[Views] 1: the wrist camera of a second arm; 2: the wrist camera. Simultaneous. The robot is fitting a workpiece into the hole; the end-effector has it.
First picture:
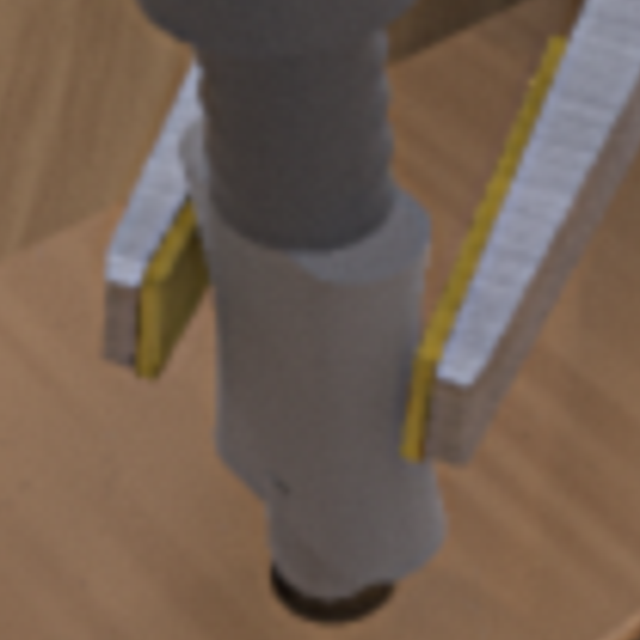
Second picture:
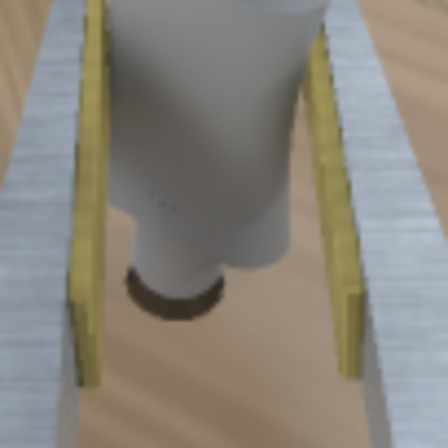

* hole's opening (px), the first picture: (334, 571)
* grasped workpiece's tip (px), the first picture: (334, 556)
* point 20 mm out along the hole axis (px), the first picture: (336, 353)
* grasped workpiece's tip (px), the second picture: (176, 268)
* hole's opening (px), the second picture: (175, 281)
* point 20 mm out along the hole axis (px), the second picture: (185, 106)
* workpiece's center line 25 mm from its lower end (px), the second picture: (206, 36)
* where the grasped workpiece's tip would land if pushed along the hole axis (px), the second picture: (175, 281)
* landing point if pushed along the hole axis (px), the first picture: (334, 572)
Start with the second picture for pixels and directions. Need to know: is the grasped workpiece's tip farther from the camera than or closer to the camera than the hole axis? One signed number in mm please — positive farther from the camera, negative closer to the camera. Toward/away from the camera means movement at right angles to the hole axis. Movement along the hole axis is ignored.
+0.1
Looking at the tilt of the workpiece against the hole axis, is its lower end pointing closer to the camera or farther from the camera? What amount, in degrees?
closer, 2.3°
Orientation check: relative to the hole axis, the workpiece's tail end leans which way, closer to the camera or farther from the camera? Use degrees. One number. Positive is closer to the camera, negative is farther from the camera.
-2.3
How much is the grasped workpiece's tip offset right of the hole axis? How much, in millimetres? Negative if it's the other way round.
0.0
